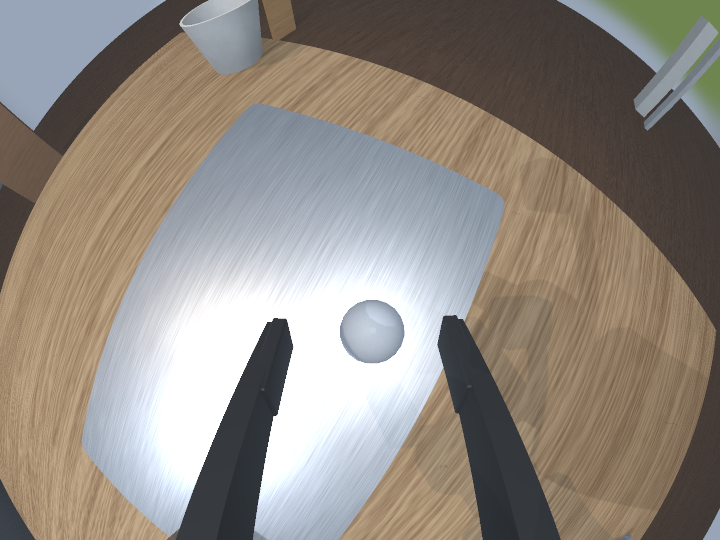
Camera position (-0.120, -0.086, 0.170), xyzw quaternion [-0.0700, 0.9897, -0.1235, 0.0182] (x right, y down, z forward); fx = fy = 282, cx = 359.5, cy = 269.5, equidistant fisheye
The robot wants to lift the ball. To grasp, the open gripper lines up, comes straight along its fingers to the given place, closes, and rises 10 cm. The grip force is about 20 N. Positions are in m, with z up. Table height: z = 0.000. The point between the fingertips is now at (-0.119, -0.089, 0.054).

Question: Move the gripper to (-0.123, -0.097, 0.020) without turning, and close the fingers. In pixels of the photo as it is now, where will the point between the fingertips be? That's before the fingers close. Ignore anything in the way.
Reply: (374, 320)

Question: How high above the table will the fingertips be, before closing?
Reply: 0.020 m

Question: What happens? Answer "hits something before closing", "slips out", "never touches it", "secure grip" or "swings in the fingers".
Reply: secure grip
